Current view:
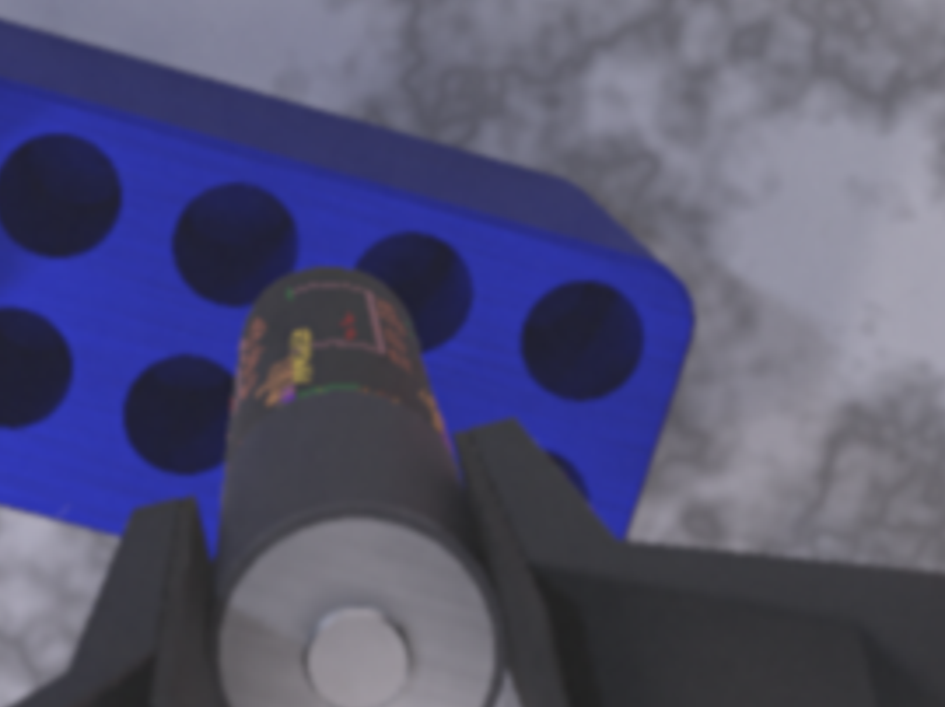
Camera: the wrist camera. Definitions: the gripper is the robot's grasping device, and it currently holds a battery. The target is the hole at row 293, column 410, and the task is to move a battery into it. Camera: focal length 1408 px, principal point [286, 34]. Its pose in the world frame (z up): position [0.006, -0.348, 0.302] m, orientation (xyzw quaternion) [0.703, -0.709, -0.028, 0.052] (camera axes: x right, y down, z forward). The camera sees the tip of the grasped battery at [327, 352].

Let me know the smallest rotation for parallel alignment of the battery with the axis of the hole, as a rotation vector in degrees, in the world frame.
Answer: [2, -2, 0]

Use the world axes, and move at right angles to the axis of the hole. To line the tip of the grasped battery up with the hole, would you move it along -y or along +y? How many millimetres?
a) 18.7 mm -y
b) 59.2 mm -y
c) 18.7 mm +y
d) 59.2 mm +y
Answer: a

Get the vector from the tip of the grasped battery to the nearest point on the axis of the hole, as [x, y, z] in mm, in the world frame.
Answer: [-15.2, -18.7, 0.0]

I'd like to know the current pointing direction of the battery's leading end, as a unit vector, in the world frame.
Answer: [-0.04, -0.03, -1.00]

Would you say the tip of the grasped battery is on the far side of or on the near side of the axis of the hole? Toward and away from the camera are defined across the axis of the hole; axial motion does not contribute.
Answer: Near side

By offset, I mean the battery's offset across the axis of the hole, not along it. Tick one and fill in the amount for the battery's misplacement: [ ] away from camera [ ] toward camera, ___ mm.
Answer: Toward camera, 20.0 mm

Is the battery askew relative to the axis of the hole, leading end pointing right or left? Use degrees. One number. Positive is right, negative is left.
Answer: 1

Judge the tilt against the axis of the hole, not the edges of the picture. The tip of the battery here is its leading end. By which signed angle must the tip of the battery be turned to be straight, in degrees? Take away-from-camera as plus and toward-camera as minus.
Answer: -3°

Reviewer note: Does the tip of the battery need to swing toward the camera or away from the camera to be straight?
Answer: The tip needs to swing 3° toward the camera.

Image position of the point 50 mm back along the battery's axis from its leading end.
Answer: [344, 530]

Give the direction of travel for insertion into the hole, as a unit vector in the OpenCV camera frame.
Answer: [-0.03, -0.11, 0.99]

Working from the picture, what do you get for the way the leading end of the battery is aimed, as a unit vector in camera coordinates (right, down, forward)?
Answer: [0.00, -0.07, 1.00]

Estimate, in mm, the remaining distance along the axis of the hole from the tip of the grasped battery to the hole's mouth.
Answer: 72.6 mm

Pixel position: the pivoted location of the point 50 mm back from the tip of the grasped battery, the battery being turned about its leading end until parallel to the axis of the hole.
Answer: [365, 554]

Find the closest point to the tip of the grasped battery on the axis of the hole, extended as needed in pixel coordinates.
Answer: [483, 472]

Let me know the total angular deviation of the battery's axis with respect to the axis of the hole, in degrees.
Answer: 3 deg
